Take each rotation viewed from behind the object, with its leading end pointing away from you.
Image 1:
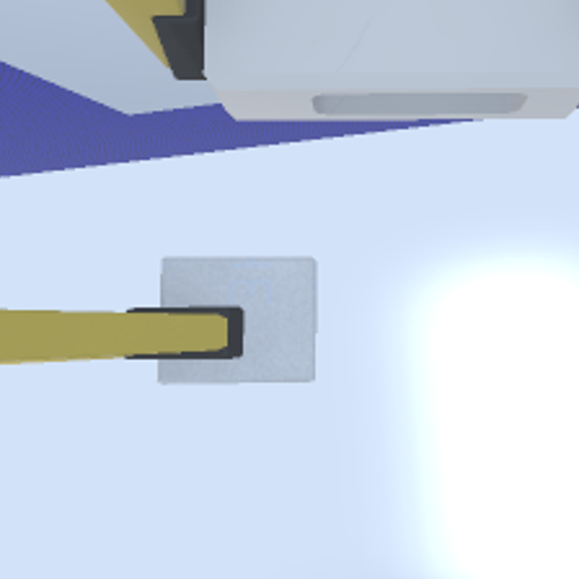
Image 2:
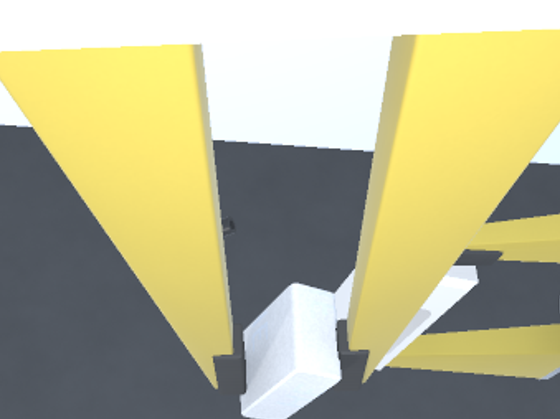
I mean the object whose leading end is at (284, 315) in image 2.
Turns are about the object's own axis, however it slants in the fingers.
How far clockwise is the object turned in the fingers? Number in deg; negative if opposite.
29

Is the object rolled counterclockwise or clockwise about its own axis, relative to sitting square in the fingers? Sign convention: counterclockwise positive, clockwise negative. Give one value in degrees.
-29
